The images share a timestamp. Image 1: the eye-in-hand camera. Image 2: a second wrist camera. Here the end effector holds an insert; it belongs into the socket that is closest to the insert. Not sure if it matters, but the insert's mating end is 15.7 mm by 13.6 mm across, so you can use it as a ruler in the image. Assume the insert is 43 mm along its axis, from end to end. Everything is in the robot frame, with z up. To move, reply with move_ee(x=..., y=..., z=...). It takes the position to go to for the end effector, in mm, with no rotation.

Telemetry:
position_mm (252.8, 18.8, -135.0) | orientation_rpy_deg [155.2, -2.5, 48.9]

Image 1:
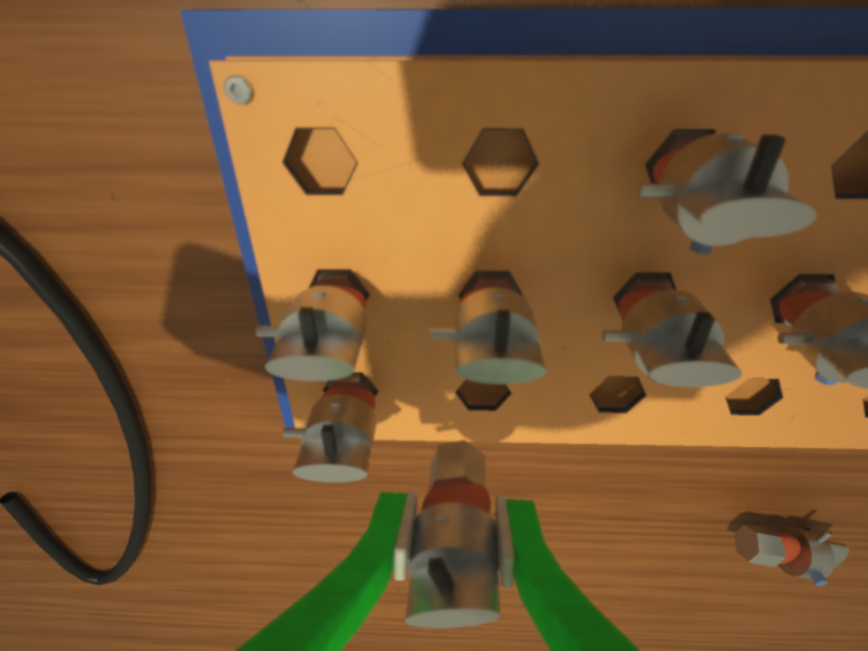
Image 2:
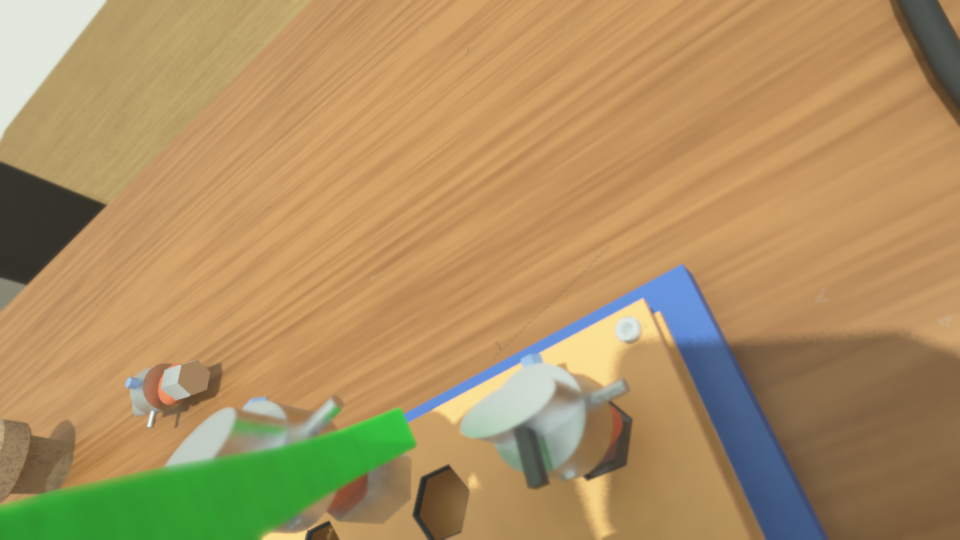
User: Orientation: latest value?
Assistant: [155.2, -2.5, 48.9]
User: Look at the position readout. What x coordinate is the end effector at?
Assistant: 252.8 mm
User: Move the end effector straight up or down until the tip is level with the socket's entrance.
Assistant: move_ee(x=252.8, y=18.8, z=-162.3)
